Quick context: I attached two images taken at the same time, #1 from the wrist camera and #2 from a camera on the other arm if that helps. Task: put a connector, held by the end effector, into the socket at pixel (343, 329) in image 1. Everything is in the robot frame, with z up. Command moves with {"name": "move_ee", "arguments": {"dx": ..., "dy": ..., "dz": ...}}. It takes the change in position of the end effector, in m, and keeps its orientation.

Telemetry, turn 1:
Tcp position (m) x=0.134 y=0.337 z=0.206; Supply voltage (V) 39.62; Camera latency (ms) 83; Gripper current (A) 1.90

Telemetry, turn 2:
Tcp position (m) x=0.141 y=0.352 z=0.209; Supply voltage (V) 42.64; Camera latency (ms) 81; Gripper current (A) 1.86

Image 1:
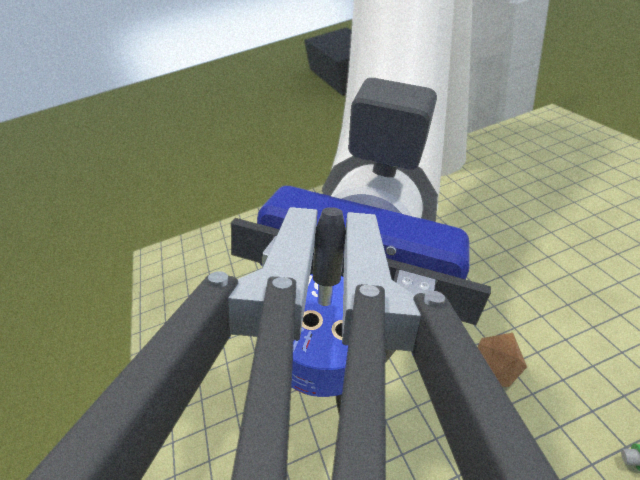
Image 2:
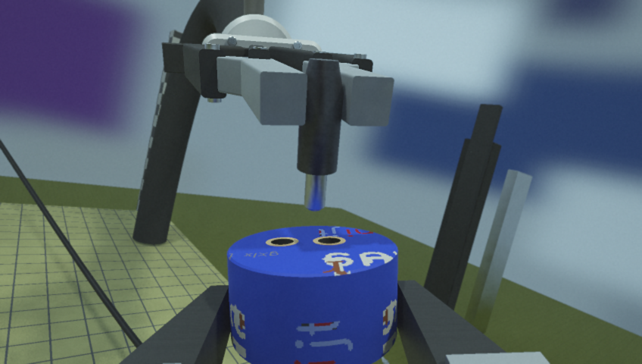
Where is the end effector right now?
x=0.141 y=0.352 z=0.209

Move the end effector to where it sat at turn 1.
{"name": "move_ee", "arguments": {"dx": -0.007, "dy": -0.015, "dz": -0.003}}
